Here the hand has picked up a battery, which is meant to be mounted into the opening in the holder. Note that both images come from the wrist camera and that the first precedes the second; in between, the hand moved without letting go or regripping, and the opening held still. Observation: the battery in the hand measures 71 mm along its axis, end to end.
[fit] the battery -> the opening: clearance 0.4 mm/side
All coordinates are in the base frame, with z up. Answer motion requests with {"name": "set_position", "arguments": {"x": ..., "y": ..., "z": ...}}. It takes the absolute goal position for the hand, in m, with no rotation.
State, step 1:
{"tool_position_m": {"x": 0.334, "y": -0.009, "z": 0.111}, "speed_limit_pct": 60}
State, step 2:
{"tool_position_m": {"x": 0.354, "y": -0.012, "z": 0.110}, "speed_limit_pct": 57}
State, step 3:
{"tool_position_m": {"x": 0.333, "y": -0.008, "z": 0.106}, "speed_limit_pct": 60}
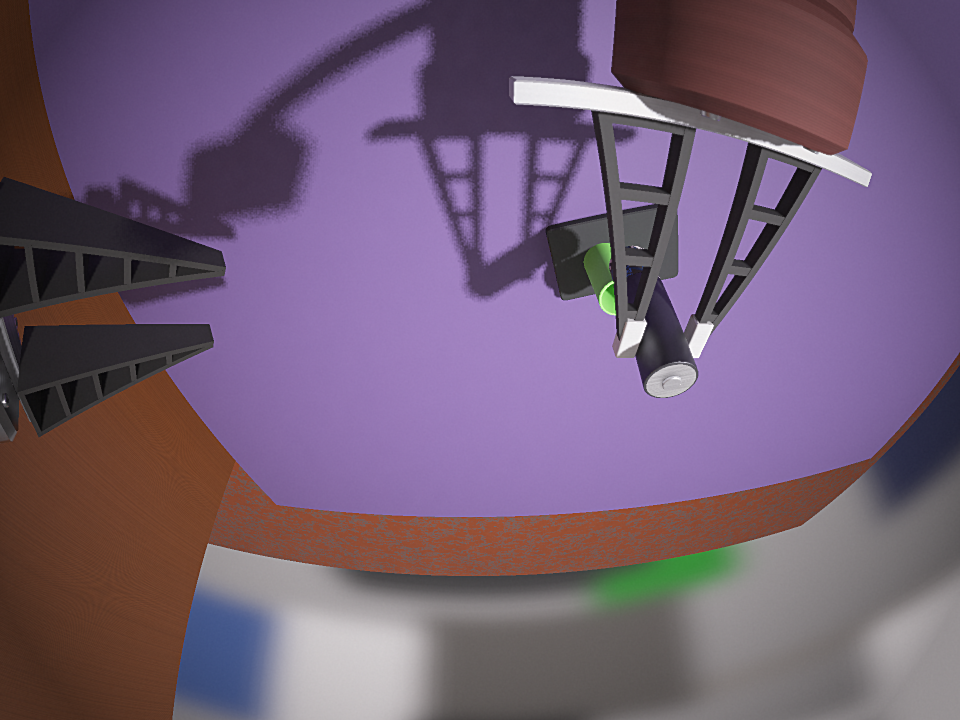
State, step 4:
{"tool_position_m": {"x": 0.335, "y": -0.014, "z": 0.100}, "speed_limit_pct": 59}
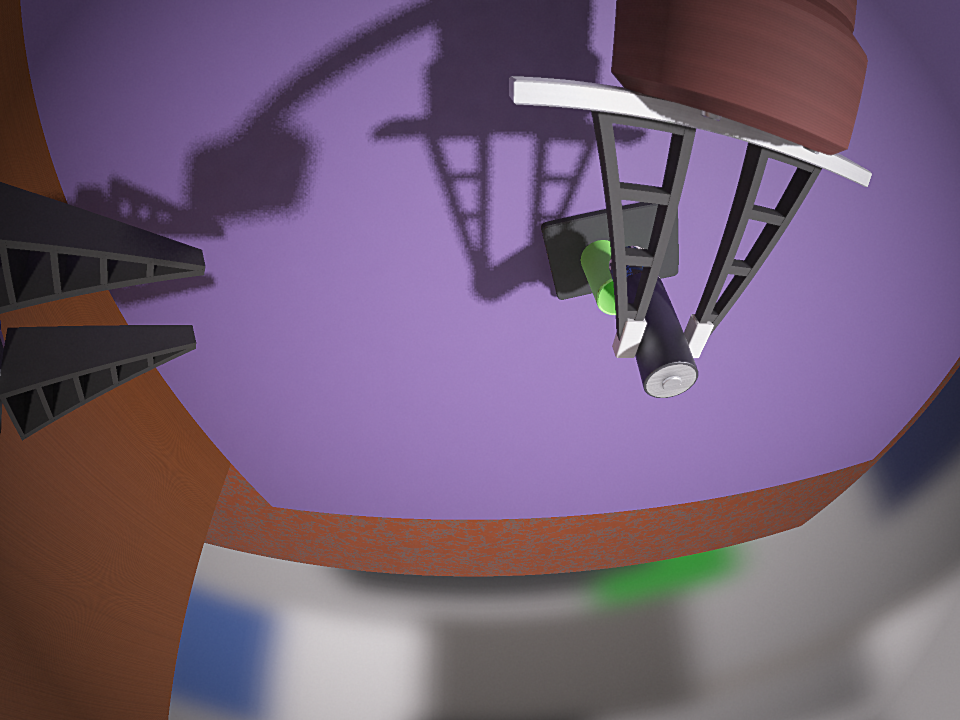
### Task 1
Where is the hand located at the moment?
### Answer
{"x": 0.335, "y": -0.014, "z": 0.100}

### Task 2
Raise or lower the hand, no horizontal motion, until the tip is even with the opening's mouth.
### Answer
{"name": "set_position", "arguments": {"x": 0.335, "y": -0.014, "z": 0.098}}

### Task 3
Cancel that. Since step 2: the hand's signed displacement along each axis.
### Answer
{"x": -0.019, "y": -0.002, "z": -0.010}
